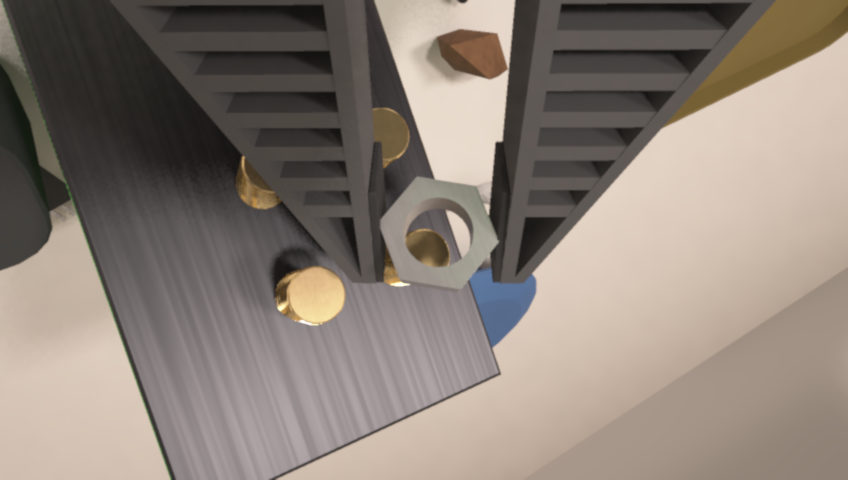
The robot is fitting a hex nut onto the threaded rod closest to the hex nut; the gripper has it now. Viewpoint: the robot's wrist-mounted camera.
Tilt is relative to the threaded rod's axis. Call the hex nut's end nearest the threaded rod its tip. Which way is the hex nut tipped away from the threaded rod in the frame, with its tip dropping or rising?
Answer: dropping

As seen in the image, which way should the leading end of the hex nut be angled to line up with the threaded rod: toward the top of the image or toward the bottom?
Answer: top

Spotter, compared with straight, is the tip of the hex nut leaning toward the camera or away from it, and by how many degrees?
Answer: Away from the camera, 19°

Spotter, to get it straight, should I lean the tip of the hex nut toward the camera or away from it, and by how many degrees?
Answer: Toward the camera, 19°

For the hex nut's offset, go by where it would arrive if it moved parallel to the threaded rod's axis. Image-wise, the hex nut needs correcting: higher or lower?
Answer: Lower

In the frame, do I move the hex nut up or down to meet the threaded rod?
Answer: down
